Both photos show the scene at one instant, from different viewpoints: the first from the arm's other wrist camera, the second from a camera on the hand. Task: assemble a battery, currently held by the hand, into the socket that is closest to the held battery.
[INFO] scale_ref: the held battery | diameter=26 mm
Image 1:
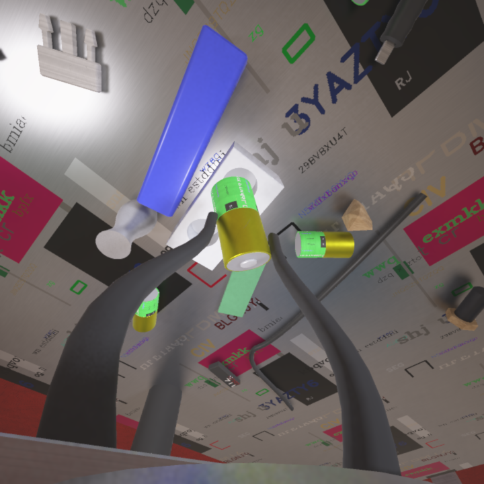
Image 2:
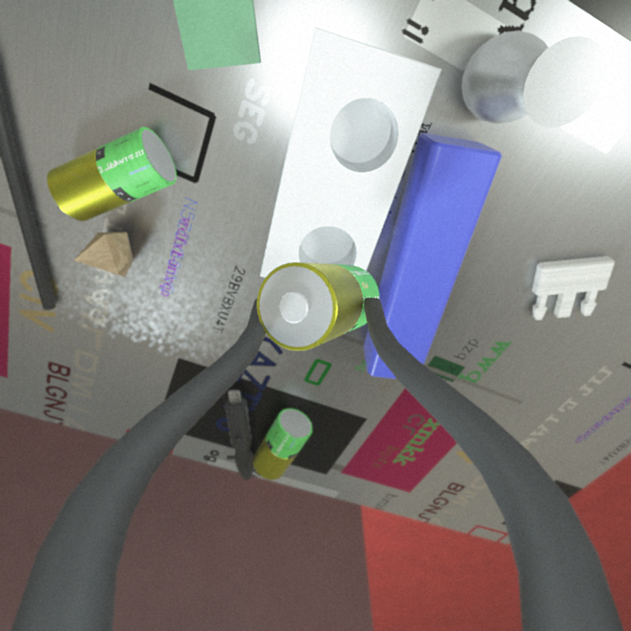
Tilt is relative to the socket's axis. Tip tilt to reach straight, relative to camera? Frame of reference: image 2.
28° toward the camera.
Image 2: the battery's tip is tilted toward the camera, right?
no
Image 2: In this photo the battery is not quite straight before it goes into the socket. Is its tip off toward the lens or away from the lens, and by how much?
Away from the lens, 28°
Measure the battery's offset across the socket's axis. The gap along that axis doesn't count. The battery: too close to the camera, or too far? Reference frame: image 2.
Too far
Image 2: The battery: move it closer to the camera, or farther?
Closer
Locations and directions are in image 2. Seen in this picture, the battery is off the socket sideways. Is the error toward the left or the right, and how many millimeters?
Toward the right, 7.1 mm
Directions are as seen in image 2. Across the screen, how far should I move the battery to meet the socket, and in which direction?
7.1 mm to the left
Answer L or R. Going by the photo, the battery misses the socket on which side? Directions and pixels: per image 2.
R
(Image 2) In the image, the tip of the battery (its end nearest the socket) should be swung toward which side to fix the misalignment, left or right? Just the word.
left
